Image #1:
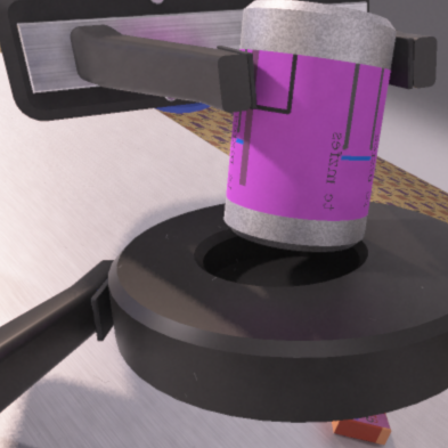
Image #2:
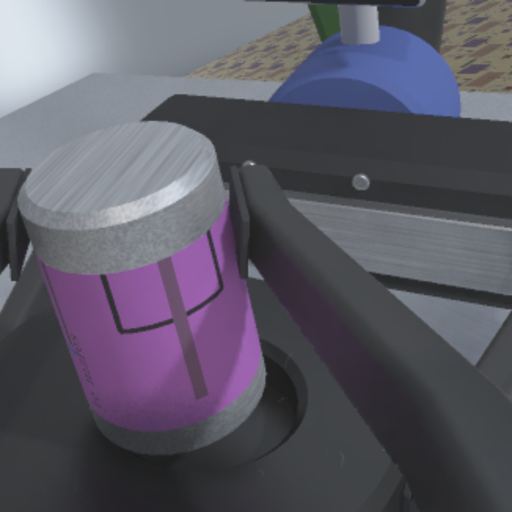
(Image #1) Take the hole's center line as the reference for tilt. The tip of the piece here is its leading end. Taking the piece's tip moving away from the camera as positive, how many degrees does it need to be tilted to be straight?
6°
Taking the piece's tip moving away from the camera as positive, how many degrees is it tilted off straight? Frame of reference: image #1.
-6°
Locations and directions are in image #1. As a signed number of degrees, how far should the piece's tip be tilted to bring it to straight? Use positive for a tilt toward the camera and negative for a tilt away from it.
-6°
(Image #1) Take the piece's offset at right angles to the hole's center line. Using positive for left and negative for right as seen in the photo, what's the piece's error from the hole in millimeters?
-3.0 mm
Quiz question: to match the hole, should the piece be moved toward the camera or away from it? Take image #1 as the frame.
Toward it
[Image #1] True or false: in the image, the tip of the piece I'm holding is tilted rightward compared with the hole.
False
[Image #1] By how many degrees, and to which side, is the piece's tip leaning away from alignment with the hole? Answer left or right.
7 degrees, left
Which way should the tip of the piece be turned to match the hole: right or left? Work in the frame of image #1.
Right
